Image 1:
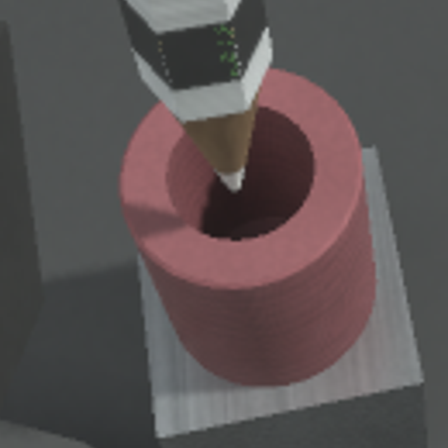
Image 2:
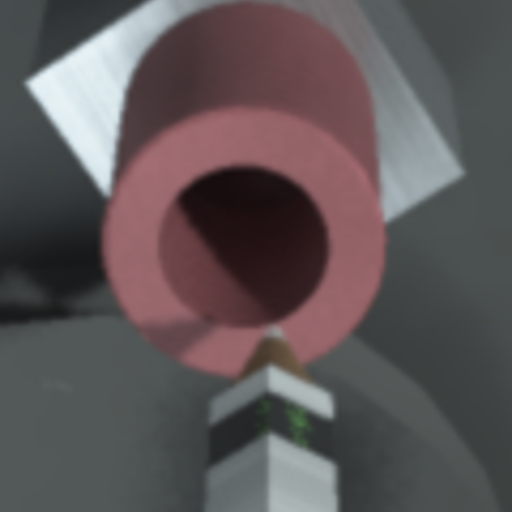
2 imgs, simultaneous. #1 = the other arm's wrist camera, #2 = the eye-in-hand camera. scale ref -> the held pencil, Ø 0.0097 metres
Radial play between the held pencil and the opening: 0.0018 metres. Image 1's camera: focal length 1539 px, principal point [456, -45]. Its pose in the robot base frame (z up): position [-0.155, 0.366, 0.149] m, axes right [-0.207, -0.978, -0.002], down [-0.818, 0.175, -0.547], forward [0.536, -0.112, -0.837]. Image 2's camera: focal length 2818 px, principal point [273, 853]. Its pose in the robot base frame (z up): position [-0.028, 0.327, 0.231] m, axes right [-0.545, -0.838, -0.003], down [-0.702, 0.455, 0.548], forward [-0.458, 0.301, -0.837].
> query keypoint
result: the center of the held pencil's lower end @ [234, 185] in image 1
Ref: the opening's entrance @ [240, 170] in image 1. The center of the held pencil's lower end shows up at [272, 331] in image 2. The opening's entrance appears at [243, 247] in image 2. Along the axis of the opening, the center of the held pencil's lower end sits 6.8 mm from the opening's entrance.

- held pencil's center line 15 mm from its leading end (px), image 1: [214, 96]
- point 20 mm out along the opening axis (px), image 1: [210, 61]
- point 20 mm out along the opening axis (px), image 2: [240, 351]
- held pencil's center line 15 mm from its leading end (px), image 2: [272, 406]
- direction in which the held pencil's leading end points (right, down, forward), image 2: [0.00, -0.52, 0.86]
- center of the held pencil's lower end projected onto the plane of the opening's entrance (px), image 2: [273, 297]
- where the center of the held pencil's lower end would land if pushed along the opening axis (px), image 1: [244, 218]
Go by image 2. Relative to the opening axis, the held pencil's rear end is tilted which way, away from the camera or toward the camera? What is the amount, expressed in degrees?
2 degrees toward
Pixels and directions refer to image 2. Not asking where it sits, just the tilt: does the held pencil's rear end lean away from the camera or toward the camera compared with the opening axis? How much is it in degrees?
2 degrees toward
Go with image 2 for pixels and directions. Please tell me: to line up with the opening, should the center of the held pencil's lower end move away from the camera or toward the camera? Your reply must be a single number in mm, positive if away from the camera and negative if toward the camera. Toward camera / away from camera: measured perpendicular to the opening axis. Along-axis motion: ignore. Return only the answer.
-4.0
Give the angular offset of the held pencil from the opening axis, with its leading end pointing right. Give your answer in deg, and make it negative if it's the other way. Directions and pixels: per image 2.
0
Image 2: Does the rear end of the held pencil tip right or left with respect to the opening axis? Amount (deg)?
0 degrees
